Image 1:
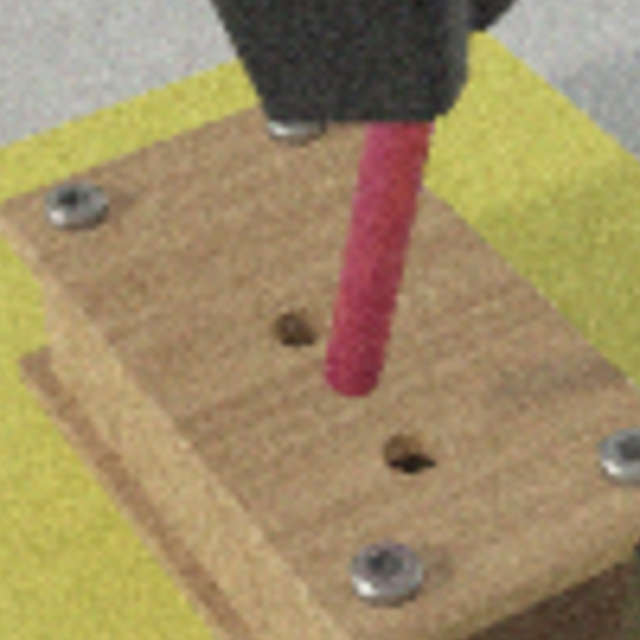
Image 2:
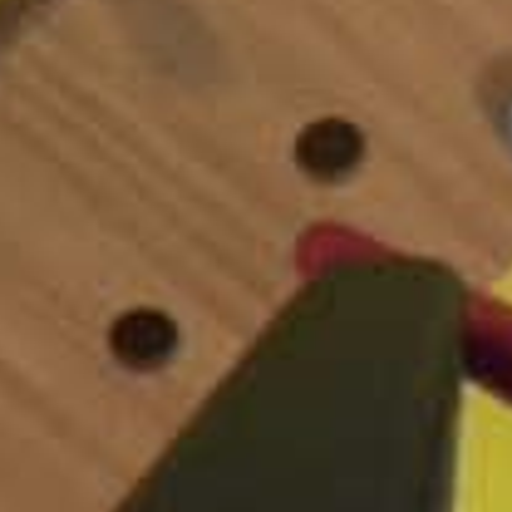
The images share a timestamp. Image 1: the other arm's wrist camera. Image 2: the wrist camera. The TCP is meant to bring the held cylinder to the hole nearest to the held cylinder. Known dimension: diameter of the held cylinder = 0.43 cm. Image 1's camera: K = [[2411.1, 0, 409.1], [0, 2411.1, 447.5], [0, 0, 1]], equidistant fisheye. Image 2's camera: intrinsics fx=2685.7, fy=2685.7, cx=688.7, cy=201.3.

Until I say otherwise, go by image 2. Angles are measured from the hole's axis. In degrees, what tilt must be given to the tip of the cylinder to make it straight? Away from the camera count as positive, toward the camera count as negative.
-10°

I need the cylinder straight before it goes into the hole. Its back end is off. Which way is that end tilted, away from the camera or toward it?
Toward the camera.

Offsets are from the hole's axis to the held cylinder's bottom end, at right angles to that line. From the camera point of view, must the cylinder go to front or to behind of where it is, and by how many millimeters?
To front, 4.2 mm

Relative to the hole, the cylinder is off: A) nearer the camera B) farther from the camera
B

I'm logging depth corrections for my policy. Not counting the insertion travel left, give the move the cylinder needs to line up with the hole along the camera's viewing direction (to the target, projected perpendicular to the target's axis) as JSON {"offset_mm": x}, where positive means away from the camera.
{"offset_mm": -4.2}

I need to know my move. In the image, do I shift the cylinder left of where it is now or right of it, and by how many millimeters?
Right of it, 1.3 mm

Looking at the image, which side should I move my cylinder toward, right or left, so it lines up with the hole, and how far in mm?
Right, 1.3 mm

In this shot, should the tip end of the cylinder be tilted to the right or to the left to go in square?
It should be tilted to the right.

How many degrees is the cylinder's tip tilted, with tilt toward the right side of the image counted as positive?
-12°

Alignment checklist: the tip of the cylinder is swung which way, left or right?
left
